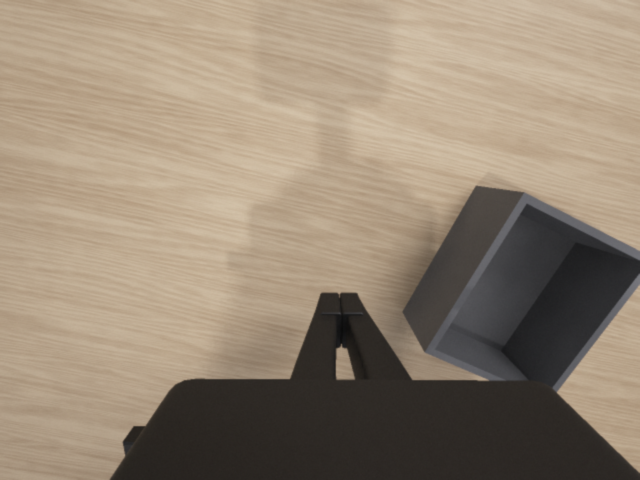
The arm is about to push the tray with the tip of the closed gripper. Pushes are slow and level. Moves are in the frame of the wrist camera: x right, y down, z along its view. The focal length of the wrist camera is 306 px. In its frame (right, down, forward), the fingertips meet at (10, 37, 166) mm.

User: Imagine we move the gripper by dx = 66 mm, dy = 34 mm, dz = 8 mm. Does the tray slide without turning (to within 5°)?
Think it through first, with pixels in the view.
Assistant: The push goes from (338, 308) to (454, 364).
In the view, it goes mostly right.
The center of mass is at (504, 286). Projected to the push's height, it's at (529, 303).
The push's line passes below the center of mass.
Pushing right, below the center of mass, turns it counterclockwise.
Answer: No
